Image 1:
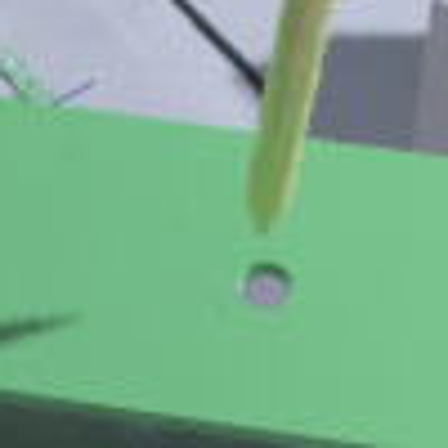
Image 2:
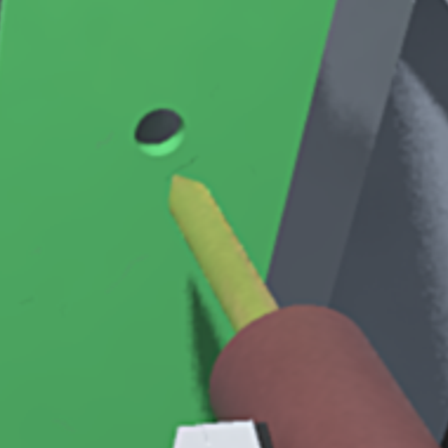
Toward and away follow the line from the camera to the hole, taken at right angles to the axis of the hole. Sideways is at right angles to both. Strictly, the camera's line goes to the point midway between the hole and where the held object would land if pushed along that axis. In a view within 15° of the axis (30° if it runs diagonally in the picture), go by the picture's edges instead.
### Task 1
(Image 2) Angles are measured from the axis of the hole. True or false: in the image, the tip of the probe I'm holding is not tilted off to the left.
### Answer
False

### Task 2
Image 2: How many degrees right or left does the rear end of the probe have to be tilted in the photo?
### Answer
3.2° left.

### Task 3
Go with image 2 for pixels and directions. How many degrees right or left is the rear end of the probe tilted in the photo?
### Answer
3.2° right.

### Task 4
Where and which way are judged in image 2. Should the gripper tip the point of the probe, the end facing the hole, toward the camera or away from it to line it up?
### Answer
Toward the camera

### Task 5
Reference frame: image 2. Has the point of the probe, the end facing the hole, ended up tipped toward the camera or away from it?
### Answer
Away from it

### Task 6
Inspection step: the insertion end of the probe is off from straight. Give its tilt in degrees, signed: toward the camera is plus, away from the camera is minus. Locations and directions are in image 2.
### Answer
-5.0°
